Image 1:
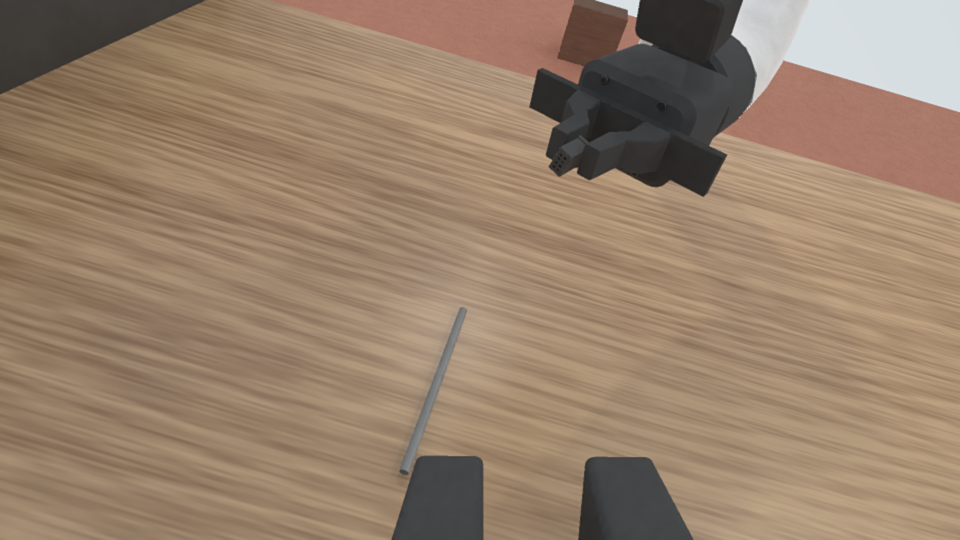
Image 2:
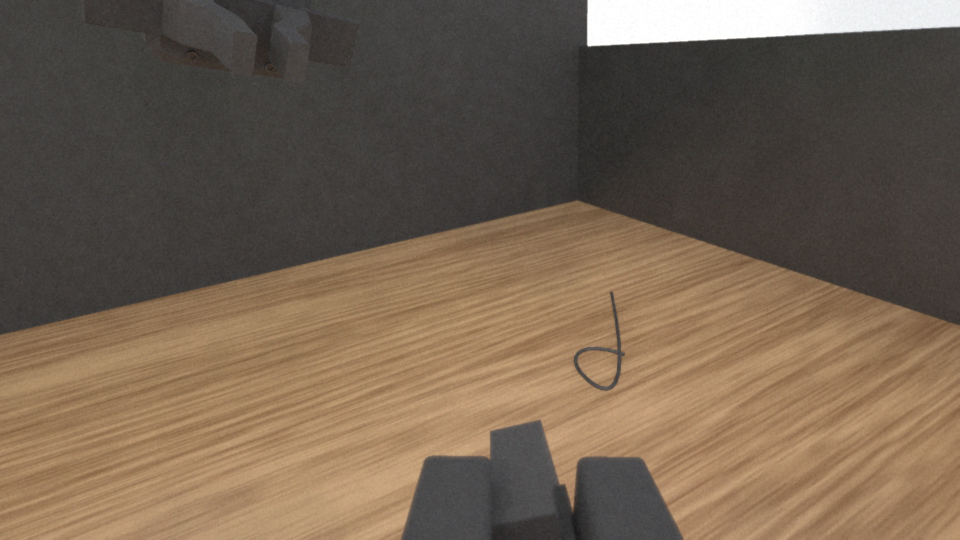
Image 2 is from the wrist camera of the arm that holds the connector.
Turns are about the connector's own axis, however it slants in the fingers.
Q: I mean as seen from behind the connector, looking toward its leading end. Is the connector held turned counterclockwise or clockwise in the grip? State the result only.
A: counterclockwise

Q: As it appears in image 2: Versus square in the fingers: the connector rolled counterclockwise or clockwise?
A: counterclockwise
